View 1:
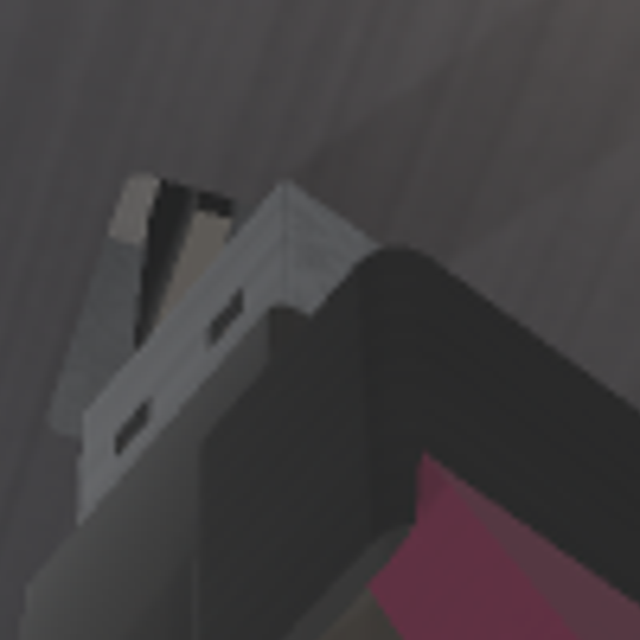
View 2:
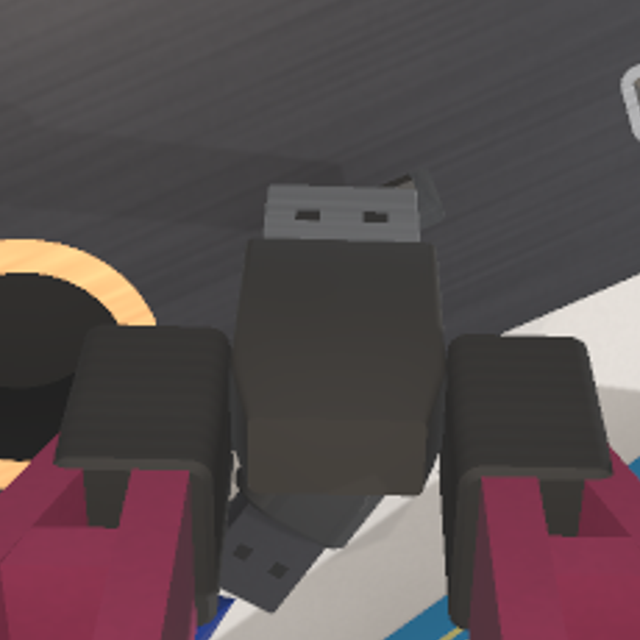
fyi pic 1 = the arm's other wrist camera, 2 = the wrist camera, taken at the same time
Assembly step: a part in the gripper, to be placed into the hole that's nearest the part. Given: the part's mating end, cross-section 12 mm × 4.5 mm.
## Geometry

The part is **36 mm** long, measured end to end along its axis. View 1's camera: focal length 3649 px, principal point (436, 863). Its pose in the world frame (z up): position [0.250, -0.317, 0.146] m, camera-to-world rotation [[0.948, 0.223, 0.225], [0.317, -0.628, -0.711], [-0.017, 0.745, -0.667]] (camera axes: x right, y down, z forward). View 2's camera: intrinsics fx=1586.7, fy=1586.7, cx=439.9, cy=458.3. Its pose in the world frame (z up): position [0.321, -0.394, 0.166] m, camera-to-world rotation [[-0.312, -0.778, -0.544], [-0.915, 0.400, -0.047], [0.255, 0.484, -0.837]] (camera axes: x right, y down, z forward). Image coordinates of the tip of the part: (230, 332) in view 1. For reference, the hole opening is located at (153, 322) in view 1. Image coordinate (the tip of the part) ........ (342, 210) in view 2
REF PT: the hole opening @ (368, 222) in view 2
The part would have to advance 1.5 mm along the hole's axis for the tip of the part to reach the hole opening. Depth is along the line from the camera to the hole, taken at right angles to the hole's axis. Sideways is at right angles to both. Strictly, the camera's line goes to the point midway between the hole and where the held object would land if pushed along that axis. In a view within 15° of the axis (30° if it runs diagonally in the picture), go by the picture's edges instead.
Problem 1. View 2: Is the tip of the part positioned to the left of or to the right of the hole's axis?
left

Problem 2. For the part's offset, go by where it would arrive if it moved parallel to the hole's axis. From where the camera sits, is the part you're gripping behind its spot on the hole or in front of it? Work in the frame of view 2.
In front

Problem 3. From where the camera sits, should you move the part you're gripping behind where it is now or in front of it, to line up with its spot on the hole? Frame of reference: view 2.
Behind

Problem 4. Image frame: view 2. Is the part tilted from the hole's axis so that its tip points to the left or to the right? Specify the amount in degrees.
right, 13 degrees

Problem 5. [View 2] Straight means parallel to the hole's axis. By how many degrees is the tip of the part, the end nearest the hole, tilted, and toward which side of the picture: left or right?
13° to the right

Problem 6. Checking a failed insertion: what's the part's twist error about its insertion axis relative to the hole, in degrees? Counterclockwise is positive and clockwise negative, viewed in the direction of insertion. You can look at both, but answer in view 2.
-21°

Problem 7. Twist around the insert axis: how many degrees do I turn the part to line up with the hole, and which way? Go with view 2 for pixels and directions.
21°, counterclockwise
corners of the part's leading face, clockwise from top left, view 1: (284, 174), (385, 246), (179, 481), (80, 415)
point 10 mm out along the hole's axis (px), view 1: (133, 510)
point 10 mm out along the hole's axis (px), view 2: (395, 267)
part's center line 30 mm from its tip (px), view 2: (337, 409)
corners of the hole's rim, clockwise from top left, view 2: (287, 225), (427, 165), (446, 218), (309, 277)
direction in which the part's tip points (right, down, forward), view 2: [-0.04, -0.57, 0.82]
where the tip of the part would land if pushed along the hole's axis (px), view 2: (338, 204)
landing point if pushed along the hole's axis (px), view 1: (233, 304)
